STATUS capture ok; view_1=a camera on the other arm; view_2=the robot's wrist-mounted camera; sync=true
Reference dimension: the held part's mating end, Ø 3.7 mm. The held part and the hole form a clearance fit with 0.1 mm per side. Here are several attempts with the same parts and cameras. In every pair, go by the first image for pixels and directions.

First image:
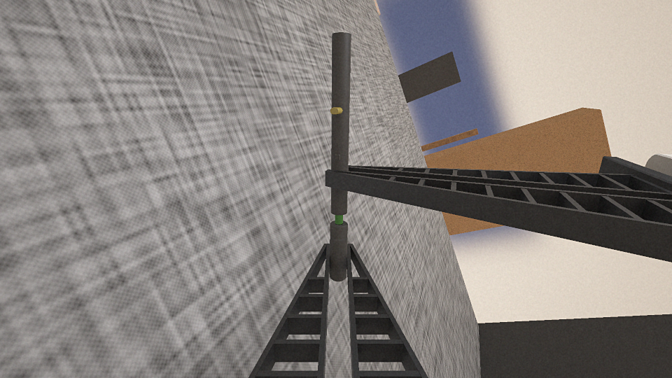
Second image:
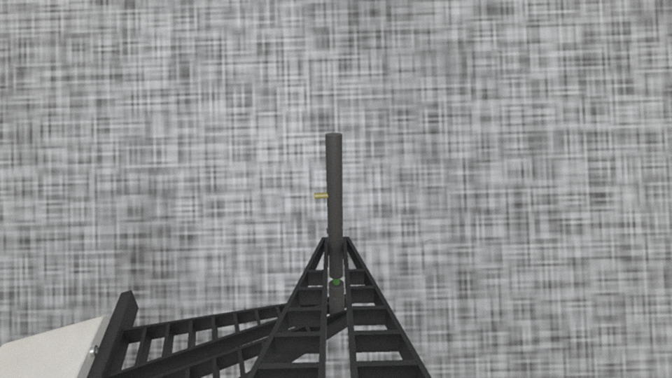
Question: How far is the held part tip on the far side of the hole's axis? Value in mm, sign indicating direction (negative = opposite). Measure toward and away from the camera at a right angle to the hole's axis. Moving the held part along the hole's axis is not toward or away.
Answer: 0.0

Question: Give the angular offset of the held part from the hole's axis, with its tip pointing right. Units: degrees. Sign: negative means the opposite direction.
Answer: 0

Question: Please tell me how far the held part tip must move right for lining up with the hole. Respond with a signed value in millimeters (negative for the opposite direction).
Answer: 0.0

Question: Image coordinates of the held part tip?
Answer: [338, 222]

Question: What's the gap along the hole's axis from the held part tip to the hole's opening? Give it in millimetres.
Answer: 0.2 mm

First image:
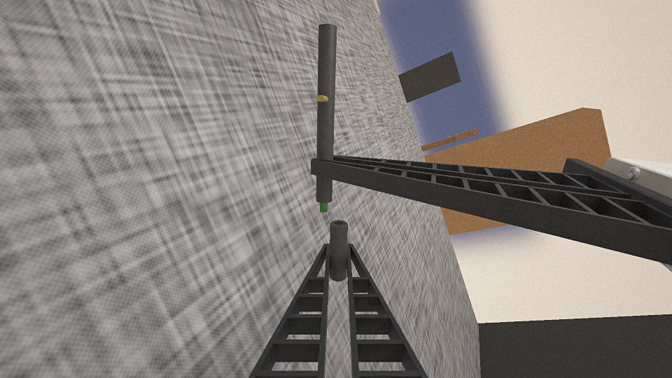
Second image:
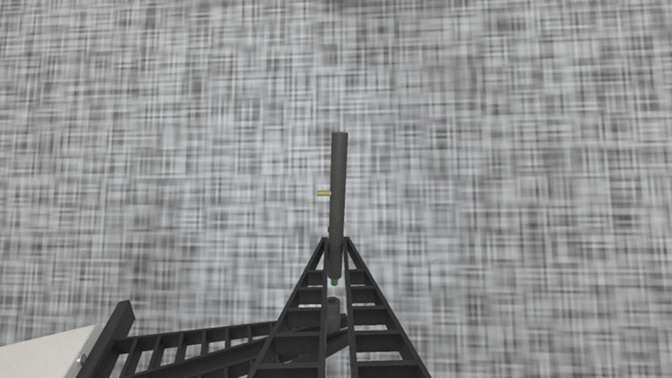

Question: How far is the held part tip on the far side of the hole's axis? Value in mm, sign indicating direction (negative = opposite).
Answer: 3.7

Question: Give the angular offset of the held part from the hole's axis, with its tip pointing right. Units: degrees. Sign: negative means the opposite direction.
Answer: -1

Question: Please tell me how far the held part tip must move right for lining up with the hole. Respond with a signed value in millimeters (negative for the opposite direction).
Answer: 6.9

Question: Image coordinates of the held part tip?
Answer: [323, 211]

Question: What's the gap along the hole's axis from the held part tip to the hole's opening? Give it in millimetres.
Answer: 4.2 mm

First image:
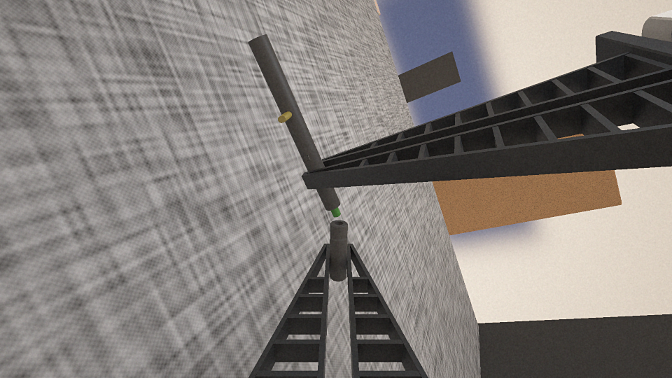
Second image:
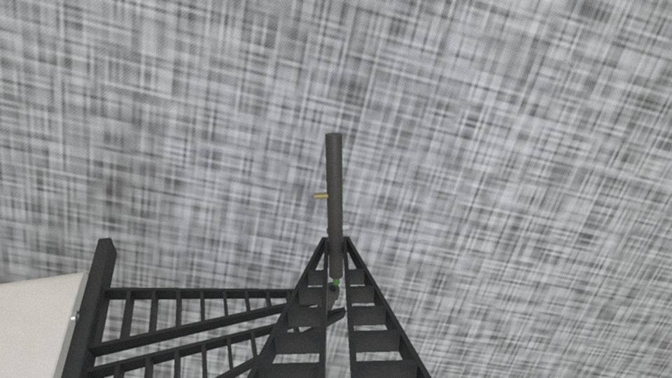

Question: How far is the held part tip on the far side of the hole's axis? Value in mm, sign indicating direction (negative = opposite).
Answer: 1.6

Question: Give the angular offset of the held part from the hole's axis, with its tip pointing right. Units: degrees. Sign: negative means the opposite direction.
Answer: 22

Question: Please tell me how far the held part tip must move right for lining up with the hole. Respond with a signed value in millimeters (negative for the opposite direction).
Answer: 0.8

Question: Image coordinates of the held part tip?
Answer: [337, 215]

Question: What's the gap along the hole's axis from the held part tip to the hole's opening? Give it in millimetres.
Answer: 3.2 mm
